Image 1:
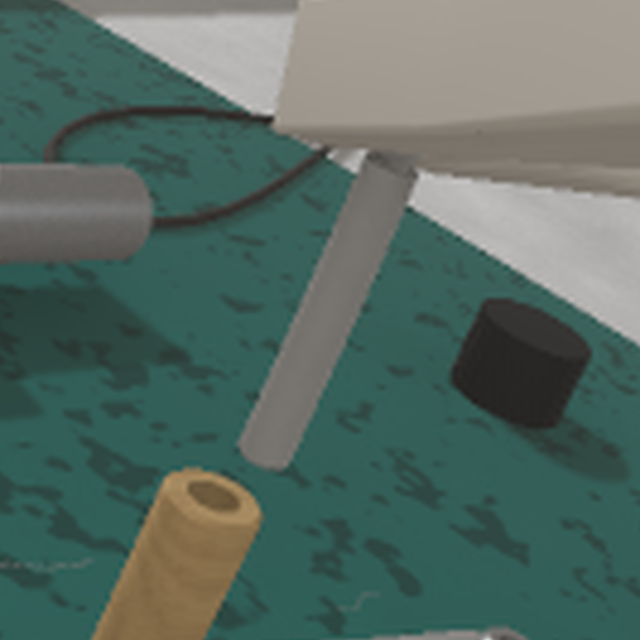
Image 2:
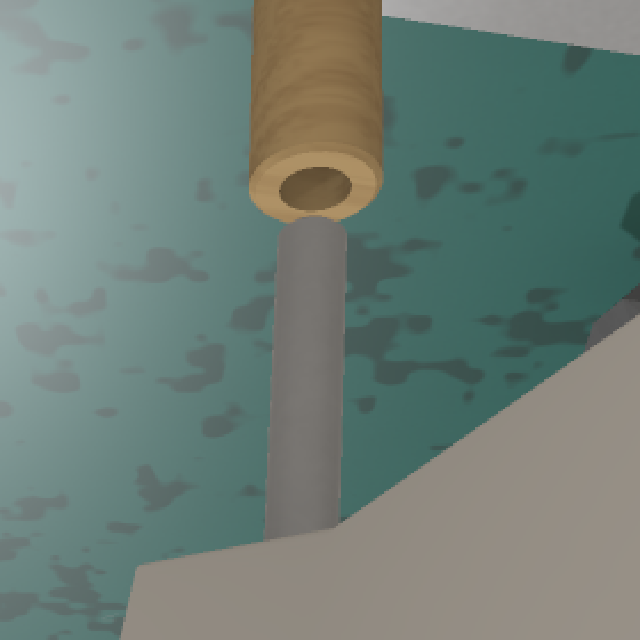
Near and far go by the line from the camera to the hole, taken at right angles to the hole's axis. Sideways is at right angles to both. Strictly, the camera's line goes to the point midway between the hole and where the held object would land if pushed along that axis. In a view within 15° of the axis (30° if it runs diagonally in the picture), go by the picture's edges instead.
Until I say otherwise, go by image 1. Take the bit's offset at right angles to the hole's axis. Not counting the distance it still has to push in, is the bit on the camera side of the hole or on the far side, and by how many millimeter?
On the camera side, 0.7 mm.
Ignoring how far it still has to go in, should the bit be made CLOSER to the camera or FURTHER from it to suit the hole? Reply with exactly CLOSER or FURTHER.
FURTHER
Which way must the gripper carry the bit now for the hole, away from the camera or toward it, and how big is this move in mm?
Away from the camera, 0.7 mm.
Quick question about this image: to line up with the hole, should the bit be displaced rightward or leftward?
It should be displaced leftward.
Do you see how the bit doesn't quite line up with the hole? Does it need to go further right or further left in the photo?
It needs to go further left.
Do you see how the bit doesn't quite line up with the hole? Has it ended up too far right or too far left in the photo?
It's ended up too far right.
